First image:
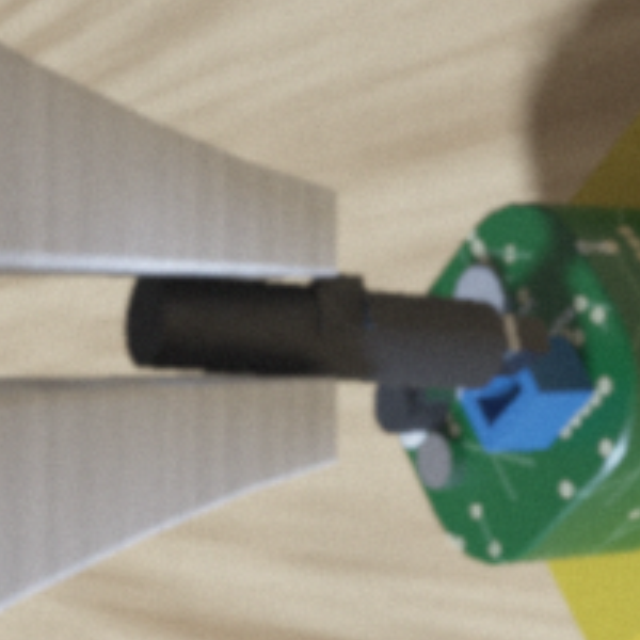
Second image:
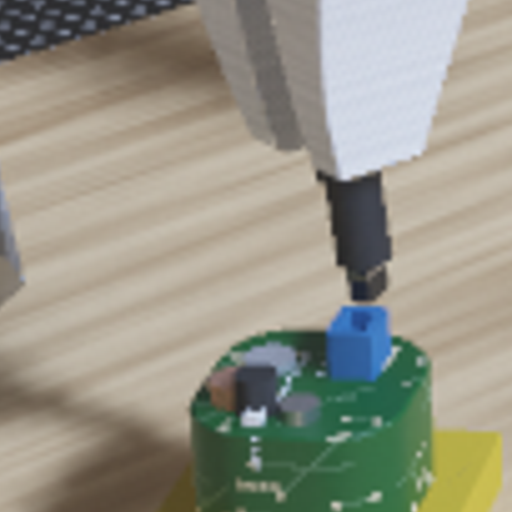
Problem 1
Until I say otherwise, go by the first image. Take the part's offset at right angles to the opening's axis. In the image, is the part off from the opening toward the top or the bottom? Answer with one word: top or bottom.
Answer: top

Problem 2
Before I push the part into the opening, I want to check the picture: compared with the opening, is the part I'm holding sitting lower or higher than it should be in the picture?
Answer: higher

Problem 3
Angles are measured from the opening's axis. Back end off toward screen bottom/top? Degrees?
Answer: Toward screen top, 4°

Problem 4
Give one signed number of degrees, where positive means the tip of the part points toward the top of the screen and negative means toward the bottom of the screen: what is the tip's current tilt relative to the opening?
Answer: -4

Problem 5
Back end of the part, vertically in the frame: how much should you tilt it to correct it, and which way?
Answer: 4°, down

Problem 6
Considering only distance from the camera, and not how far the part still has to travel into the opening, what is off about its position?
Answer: It is too close to the camera

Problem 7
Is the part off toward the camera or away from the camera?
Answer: toward the camera

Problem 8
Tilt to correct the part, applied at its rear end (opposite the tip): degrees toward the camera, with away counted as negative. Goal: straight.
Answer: 4°

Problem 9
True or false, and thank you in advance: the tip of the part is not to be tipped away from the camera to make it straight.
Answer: False

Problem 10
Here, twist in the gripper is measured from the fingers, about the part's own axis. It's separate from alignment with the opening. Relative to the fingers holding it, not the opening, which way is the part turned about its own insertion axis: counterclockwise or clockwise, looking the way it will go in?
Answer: Counterclockwise

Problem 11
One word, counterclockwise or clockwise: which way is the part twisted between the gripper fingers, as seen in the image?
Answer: counterclockwise

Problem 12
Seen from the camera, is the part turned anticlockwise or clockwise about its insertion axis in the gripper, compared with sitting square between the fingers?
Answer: Anticlockwise

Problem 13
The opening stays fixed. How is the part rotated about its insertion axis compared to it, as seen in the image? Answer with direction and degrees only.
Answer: clockwise 14 degrees

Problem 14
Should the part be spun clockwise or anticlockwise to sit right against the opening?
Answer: anticlockwise
